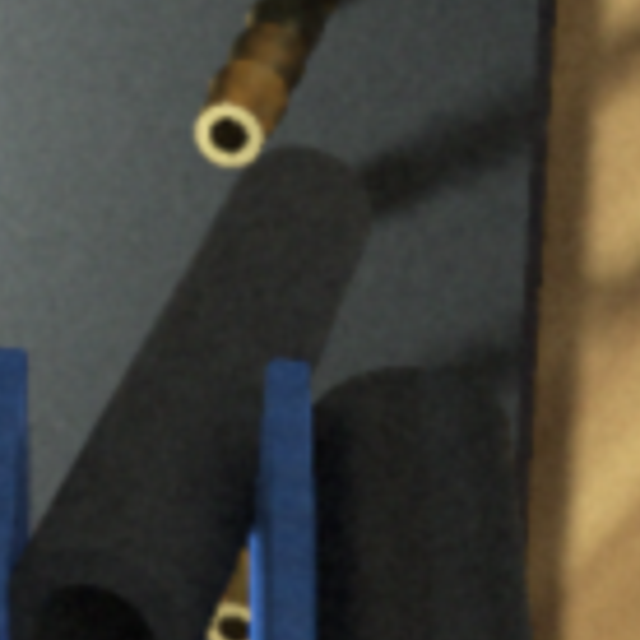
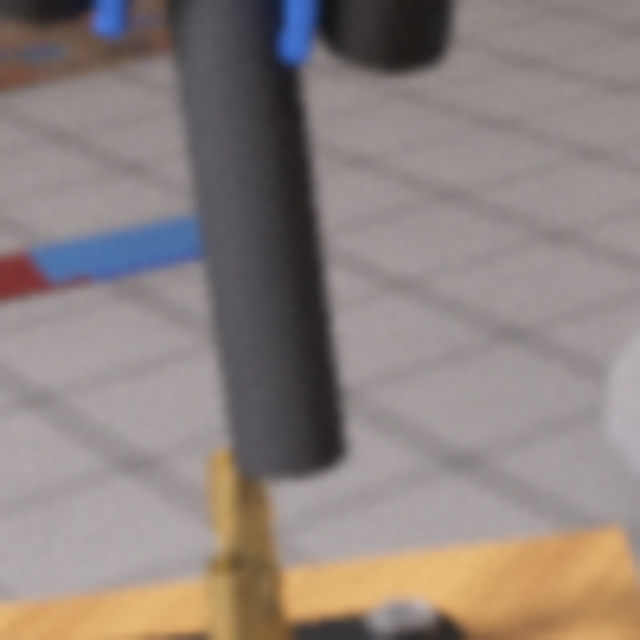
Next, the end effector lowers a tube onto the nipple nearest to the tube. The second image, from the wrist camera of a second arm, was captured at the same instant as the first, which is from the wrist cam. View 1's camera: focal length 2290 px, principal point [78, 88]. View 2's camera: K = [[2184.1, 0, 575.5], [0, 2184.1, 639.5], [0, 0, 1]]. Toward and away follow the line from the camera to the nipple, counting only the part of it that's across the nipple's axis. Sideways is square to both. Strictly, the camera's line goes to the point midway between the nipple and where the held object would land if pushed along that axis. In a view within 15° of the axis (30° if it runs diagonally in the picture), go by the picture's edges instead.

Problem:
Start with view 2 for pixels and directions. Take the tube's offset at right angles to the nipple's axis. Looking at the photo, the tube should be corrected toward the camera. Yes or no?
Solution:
No

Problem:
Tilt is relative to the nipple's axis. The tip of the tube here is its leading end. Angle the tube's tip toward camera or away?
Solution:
away

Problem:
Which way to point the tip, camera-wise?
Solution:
Away from the camera.

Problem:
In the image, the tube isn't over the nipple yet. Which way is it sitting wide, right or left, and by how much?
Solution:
Right, 4.4 mm

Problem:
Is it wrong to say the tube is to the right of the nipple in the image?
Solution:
No
